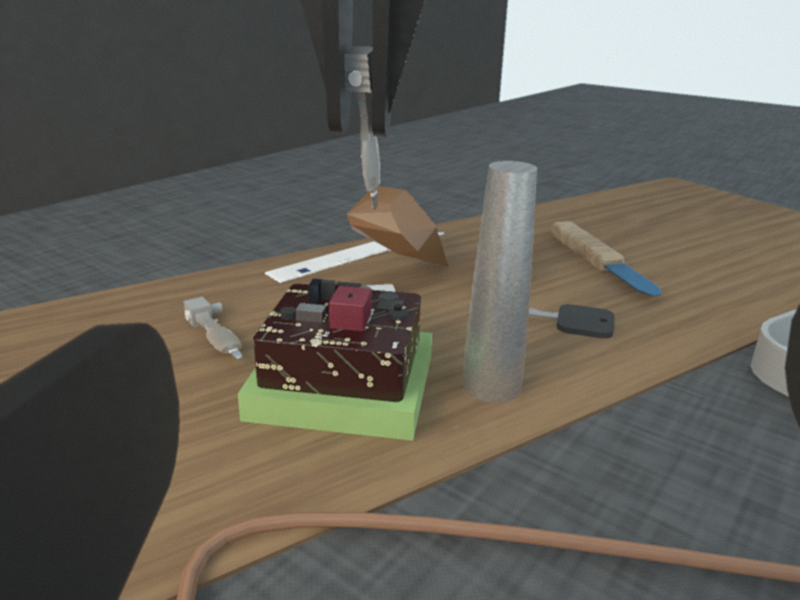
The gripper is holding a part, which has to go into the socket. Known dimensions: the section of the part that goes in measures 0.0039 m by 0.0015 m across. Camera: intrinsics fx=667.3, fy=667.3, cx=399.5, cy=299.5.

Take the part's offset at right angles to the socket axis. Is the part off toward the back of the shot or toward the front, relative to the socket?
Toward the back
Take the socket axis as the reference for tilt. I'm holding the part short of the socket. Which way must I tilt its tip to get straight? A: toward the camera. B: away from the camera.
A
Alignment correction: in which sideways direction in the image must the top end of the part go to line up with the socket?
Right
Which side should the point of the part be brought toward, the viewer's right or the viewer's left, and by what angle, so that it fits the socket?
The viewer's left, 6°
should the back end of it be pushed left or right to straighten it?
right
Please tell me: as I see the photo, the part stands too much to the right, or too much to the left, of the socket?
Too much to the right
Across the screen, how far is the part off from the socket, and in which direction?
9.6 mm to the right
